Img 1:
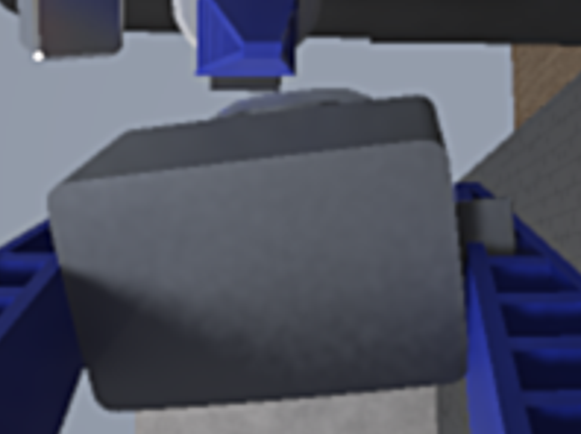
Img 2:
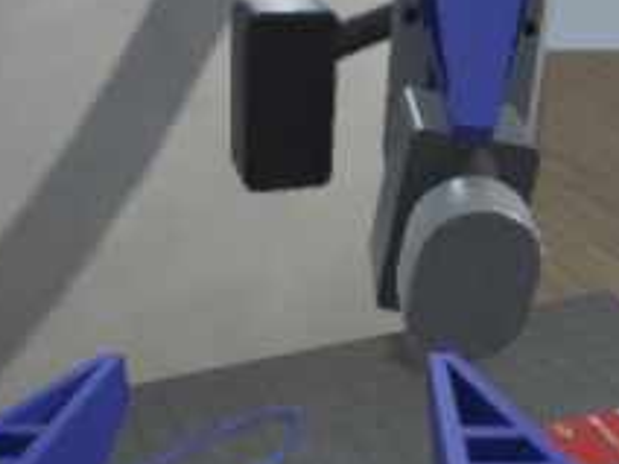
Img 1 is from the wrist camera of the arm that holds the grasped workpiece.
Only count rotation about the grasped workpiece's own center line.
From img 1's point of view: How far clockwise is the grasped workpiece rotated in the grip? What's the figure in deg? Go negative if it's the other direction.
-7
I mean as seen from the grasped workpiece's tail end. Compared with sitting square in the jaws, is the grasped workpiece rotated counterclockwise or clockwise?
counterclockwise
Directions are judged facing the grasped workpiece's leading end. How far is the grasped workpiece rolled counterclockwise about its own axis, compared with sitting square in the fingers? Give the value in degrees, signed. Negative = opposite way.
-7
